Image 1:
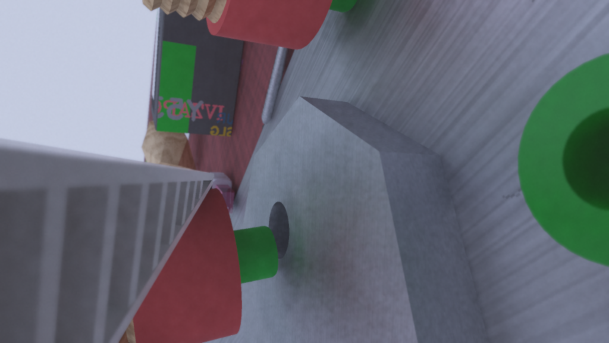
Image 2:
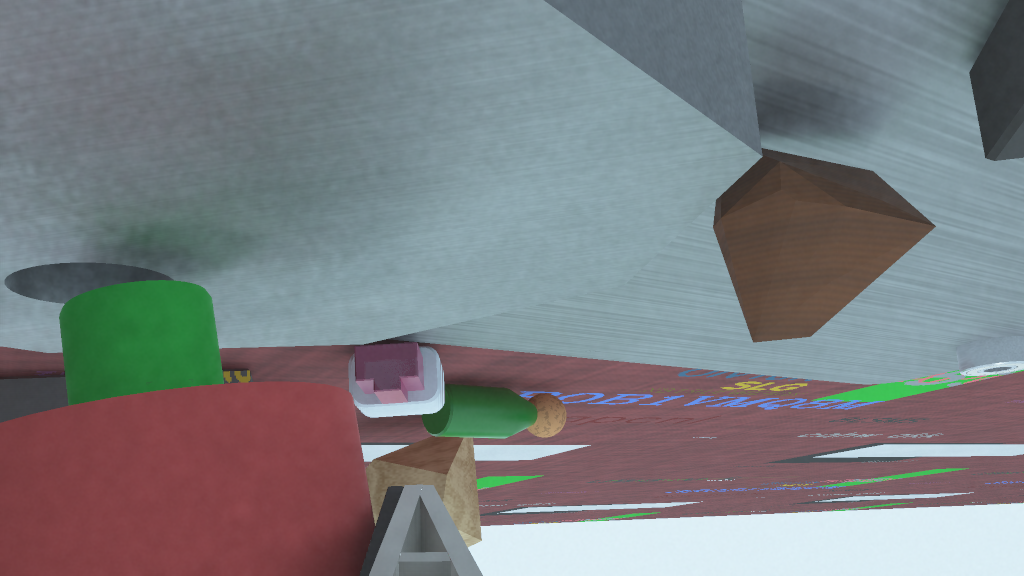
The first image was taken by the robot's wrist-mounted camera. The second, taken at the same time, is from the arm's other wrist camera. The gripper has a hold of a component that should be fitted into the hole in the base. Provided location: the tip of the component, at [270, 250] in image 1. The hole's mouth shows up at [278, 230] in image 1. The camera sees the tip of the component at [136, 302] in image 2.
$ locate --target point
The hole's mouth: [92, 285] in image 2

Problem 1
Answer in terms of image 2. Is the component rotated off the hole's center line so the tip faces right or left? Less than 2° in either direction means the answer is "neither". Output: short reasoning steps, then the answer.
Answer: Tip at [136, 302]
20 mm back along its center line: [161, 503]
If it were straight, that would be at [133, 506]
The difference has a component of 28.3 px right
At about 11.11 px/mm, that's 28.3 / 11.11 = 2.5 mm
Its tail end leans asin(2.5 / 20) = 7° that way, so its tip points left
Final answer: Left
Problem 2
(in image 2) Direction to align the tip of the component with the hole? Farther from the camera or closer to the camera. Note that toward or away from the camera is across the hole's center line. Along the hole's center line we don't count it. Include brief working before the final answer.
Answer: Image 2: tip at [136, 302], hole at [92, 285]
Image 1: tip at [270, 250], hole at [278, 230]
Let g be the gap along the axis, d the offset away from image 2's camera, and s the offset to the right in image 2
s ≈ 4.2 mm
In image 2 it looks 1.6 mm out along the axis: 0.96 g + 0.26 d = 1.6
In image 1 it looks 5.8 mm across the axis (down is positive): -0.65 d + 0.76 s = 5.8
Solving: g = 2.8 mm, d = -4.0 mm
Final answer: Farther
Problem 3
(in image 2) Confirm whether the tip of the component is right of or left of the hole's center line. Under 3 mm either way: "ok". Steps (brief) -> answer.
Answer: Tip at [136, 302], hole at [92, 285]
Gap along the axis ≈ 2.7 mm
Pushed straight in, it lands at [136, 275]
Its miss has a component of 43.8 px right
Scale that way ≈ 10.53 px/mm
Offset = 43.8 / 10.53 = 4.2 mm
Final answer: Right
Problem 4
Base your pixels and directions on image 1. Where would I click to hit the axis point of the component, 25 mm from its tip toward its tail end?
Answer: [178, 267]
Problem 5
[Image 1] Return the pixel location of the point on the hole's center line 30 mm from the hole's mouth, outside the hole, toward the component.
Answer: [169, 233]
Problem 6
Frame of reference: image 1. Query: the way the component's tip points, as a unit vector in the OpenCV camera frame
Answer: [0.92, -0.10, 0.39]
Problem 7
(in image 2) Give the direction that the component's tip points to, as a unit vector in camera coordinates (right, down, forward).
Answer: [-0.20, -0.95, 0.24]
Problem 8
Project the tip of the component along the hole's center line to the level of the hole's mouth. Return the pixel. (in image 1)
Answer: [279, 250]
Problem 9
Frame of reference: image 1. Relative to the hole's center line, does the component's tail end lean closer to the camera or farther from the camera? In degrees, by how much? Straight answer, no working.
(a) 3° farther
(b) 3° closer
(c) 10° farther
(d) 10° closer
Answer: a
